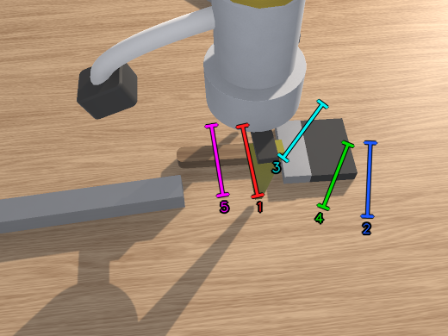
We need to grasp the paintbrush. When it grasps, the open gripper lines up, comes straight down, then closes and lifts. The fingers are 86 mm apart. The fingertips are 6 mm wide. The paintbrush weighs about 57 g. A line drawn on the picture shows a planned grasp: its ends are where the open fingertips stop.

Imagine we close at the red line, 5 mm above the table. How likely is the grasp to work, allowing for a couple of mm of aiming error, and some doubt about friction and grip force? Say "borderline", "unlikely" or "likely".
likely
